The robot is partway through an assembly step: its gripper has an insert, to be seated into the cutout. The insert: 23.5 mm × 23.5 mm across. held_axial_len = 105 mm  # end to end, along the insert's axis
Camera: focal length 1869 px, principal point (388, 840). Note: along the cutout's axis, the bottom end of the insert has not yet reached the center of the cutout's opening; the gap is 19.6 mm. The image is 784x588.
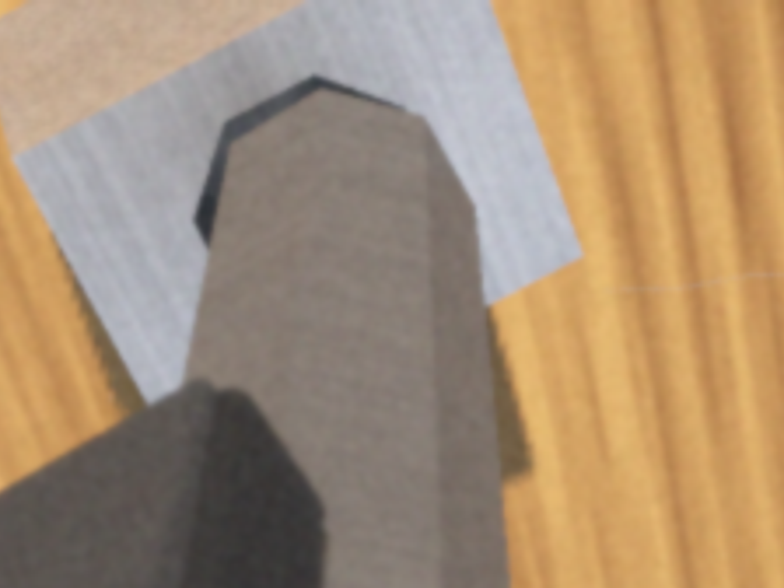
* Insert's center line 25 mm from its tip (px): (335, 334)

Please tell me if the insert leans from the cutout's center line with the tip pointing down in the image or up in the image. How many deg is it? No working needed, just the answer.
4.1 degrees up

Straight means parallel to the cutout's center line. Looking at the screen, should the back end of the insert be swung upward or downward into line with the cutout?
upward
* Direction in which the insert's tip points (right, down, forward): [0.00, -0.62, 0.78]
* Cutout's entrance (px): (319, 209)

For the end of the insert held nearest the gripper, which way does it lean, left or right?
left

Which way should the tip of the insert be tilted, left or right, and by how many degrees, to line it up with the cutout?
Left, 13.8 degrees
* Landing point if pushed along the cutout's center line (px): (301, 170)

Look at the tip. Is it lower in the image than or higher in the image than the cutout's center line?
Higher

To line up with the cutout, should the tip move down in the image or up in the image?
Down
